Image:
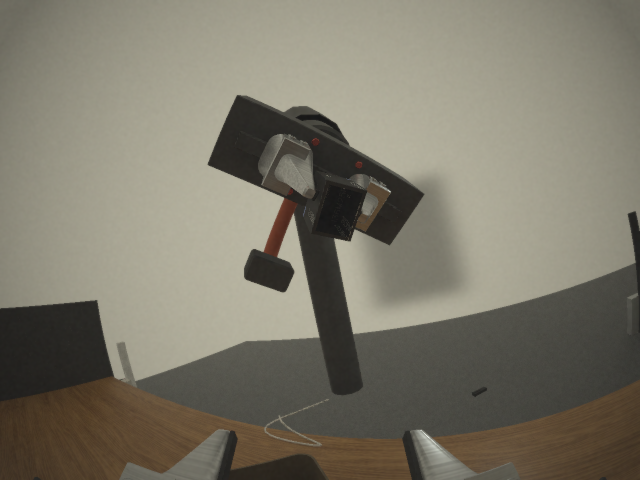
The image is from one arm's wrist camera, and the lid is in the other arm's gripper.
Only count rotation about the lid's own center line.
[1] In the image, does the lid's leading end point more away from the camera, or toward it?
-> Toward
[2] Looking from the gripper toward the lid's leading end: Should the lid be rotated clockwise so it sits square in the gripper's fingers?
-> No
